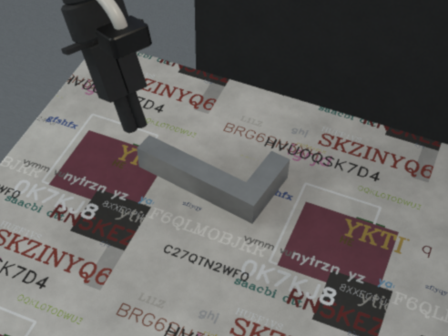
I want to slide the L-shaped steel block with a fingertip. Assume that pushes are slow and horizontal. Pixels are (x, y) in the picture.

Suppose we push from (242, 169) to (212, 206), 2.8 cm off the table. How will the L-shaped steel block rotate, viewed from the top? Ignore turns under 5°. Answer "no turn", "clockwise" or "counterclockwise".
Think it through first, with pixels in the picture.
In the picture, it goes mostly down.
The center of mass is at (217, 178). Projected to the push's height, it's at (217, 172).
The push's line passes right of the center of mass.
Pushing down, right of the center of mass, turns it clockwise.
Answer: clockwise
